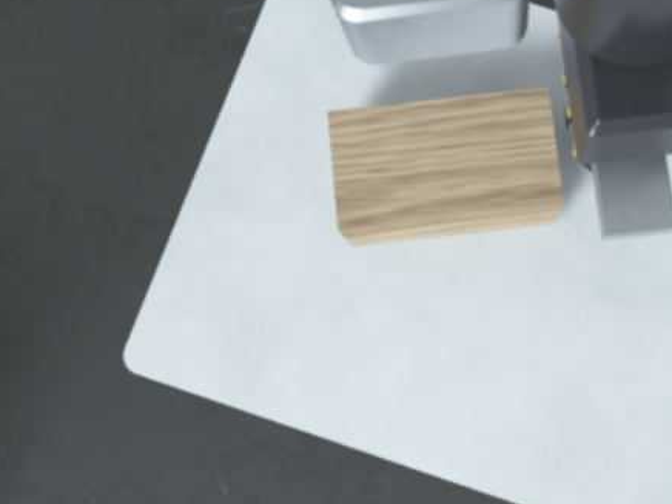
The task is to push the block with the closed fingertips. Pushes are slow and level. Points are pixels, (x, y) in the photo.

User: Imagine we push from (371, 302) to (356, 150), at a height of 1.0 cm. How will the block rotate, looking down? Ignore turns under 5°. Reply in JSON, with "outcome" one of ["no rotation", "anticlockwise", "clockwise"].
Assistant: {"outcome": "clockwise"}
